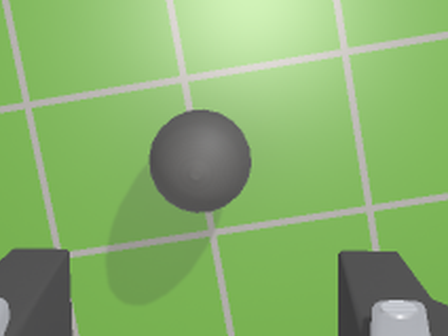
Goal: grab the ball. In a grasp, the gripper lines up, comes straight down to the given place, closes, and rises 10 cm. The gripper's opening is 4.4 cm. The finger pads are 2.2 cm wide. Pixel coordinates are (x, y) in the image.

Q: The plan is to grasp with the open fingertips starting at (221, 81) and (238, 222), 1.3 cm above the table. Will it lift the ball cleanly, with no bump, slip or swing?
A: Yes
